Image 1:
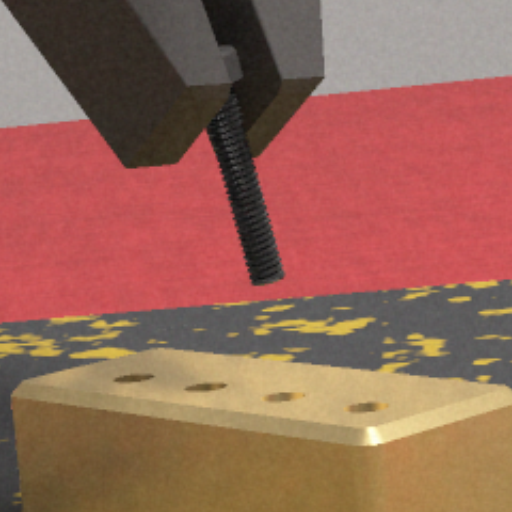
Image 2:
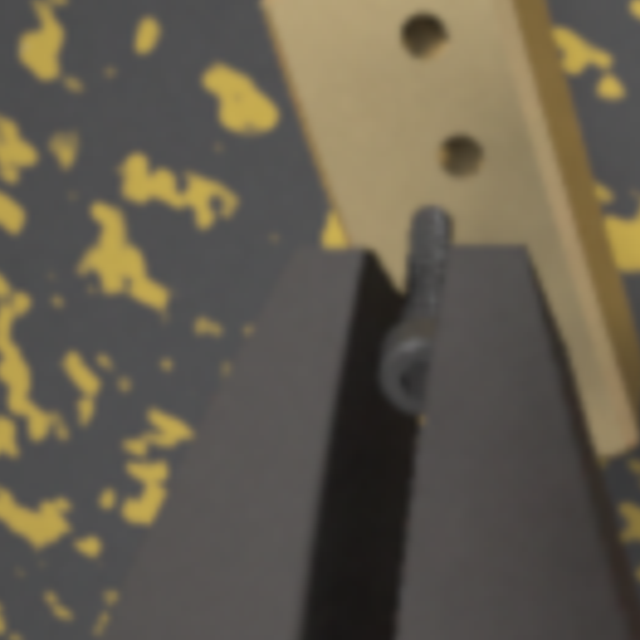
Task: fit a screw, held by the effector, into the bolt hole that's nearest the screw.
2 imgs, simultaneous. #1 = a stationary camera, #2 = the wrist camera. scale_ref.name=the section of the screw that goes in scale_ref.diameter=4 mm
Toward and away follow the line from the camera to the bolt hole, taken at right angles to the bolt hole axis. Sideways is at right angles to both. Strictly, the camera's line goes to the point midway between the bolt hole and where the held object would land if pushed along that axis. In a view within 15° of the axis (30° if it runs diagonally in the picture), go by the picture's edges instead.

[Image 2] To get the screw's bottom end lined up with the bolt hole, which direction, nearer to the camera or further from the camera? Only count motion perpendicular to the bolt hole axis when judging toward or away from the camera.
Nearer
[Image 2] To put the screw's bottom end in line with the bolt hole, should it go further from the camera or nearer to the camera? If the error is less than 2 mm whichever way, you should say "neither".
neither
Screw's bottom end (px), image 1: [268, 280]
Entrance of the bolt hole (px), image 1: [283, 397]
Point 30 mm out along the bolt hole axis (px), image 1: [255, 118]
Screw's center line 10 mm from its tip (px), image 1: [244, 191]
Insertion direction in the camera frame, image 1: [0.10, 0.99, 0.07]
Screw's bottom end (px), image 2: [431, 224]
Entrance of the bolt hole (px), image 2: [461, 156]
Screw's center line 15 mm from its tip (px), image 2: [426, 306]
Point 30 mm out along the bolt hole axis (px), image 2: [384, 313]
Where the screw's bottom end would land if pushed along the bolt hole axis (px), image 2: [459, 168]
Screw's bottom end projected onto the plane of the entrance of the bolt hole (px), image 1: [279, 395]
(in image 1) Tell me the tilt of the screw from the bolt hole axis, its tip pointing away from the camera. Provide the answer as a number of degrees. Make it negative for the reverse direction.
+6
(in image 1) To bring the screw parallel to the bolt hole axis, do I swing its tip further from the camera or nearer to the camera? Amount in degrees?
6° nearer
